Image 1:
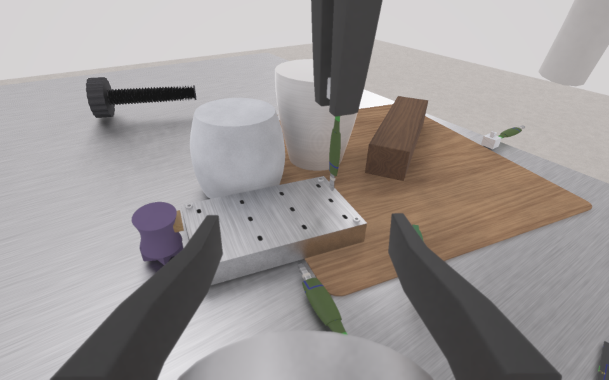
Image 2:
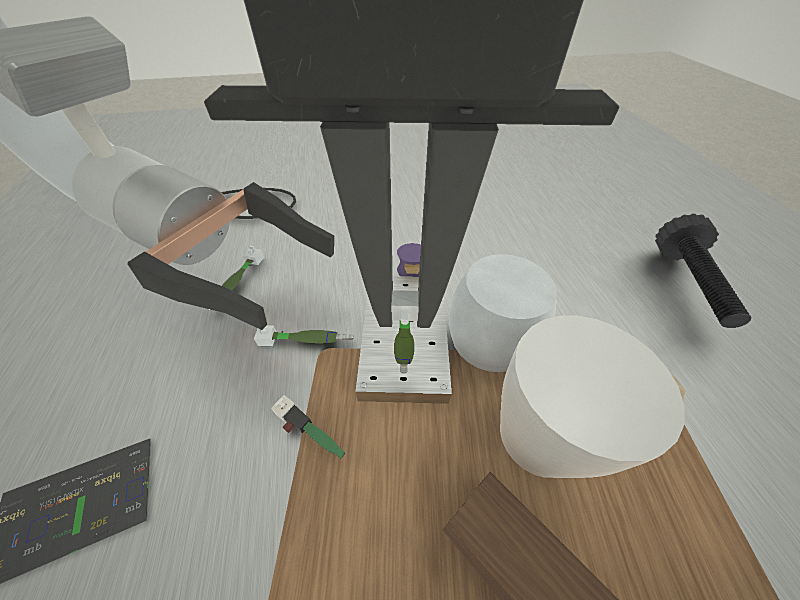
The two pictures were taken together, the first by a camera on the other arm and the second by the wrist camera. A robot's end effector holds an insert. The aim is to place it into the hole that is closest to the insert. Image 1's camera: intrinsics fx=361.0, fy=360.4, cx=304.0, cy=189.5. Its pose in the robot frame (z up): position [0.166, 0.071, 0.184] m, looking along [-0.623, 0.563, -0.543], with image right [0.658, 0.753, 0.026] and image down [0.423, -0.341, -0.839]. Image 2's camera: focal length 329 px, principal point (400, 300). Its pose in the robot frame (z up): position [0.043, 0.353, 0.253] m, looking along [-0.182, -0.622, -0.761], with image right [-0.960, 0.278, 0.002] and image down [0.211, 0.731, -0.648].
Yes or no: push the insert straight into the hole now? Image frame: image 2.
Yes. It's lined up and straight, so slide it straight in.

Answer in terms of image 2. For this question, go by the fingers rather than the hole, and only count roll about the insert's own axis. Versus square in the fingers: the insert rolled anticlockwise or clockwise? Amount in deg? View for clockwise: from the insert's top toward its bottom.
Can't tell exactly from this view: somewhere between 29.0 degrees clockwise and 7.0 degrees anticlockwise. I'd look again from closer, or from another side.

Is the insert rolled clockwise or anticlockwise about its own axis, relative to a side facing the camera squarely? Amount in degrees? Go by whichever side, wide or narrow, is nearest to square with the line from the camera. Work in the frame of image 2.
Hard to tell from this view: probably between 15.0 degrees clockwise and 21.0 degrees anticlockwise. I'd look again from closer, or from another side.
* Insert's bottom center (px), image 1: (331, 189)
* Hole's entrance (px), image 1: (330, 200)
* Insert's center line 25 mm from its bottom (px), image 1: (334, 161)
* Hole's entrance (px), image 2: (403, 378)
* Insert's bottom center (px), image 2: (403, 372)
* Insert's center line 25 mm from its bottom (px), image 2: (404, 354)
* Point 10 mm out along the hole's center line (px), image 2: (403, 372)
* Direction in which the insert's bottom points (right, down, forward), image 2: [0.00, 0.65, 0.76]
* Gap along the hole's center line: 9.8 mm
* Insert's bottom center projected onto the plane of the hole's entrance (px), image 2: (403, 378)
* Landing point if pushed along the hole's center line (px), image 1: (330, 200)
